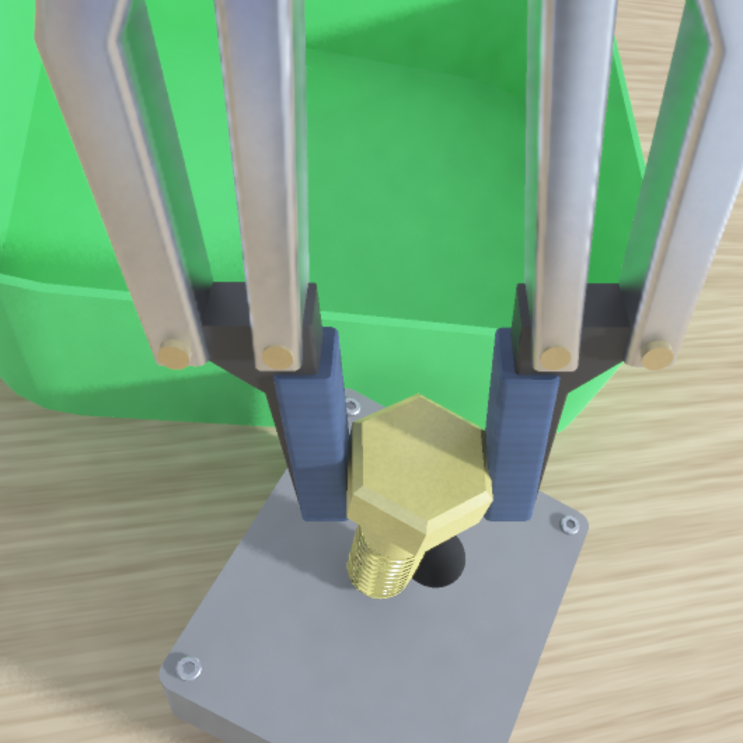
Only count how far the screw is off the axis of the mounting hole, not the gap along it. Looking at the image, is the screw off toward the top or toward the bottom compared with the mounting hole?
It's off toward the bottom of the image.

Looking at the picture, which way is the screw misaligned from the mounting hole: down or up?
Down

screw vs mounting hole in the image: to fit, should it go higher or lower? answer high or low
high

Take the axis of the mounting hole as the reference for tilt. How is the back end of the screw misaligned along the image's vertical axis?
Tilted up

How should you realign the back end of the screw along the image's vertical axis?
Tilt it down

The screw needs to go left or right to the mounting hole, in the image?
Right

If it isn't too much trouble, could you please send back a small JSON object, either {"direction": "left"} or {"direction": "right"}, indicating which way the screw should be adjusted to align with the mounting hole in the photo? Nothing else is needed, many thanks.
{"direction": "right"}

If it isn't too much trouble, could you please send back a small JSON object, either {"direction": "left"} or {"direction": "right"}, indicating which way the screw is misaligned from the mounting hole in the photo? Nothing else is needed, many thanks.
{"direction": "left"}

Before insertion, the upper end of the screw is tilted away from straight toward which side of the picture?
Left
